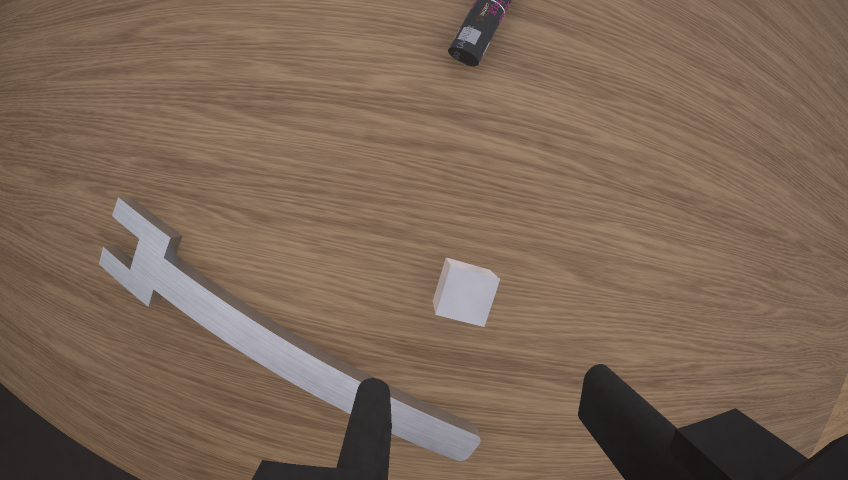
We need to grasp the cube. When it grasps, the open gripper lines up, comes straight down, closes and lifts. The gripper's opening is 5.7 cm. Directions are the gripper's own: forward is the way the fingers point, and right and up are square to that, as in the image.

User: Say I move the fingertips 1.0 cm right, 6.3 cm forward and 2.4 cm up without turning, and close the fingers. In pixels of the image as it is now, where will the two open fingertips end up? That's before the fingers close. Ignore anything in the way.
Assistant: (421, 279) and (547, 276)

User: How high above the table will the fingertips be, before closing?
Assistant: 1.8 cm

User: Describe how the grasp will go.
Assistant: It's held firmly, and lifts cleanly.

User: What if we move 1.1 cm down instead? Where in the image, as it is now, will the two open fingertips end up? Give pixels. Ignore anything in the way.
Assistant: (392, 435) and (573, 421)

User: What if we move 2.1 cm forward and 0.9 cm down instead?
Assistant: (395, 395) and (552, 386)

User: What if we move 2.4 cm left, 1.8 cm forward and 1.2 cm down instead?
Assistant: (326, 406) and (490, 404)
